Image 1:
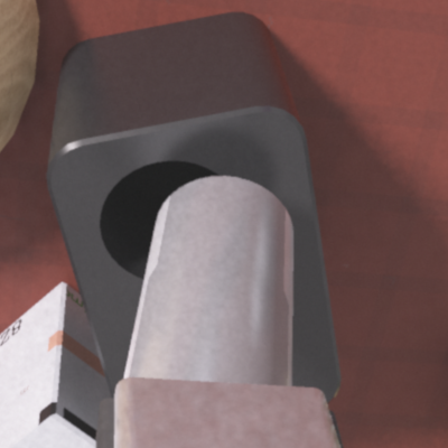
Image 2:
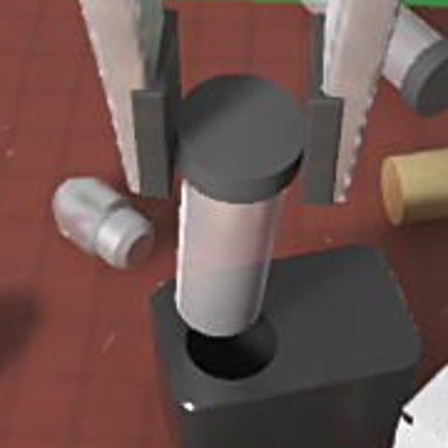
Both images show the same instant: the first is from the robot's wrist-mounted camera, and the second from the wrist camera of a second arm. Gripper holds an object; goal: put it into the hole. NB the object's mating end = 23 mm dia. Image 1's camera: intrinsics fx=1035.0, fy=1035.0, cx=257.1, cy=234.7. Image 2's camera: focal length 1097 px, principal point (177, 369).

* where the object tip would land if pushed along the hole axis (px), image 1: (221, 208)
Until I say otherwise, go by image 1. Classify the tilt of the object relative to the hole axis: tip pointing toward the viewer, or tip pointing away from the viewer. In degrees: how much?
toward, 2.7°
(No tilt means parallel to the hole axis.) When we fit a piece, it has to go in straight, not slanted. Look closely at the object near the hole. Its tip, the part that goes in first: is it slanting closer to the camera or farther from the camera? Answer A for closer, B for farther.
A
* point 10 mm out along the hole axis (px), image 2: (231, 319)
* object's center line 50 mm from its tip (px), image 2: (232, 190)
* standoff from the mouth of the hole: 8 mm
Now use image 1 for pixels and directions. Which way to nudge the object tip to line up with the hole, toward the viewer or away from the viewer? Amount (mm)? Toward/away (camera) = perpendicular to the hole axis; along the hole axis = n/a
away, 2 mm
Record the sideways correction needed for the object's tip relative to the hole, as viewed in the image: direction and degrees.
Left, 8.6°
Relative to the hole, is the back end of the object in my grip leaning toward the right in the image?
No
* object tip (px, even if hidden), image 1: (224, 231)
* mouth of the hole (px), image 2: (231, 341)
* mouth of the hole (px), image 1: (172, 224)
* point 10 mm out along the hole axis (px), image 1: (174, 255)
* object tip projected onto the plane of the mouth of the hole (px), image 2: (218, 317)
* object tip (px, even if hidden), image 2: (218, 299)
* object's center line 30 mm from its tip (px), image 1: (211, 350)
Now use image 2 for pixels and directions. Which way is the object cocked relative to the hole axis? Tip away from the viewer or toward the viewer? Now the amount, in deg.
away, 8.1°
